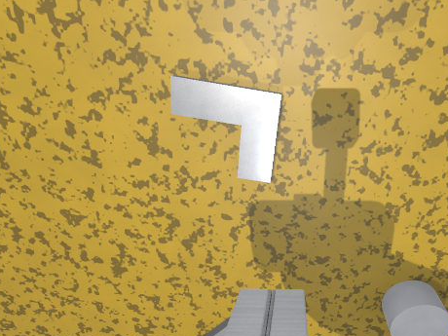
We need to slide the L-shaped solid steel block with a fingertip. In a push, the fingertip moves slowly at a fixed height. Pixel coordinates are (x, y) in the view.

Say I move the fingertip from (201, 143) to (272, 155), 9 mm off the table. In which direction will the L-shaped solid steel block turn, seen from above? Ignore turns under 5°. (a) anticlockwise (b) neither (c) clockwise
a

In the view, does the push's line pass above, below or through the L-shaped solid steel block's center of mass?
Below it

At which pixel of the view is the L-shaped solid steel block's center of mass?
(238, 121)

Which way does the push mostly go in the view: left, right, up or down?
right
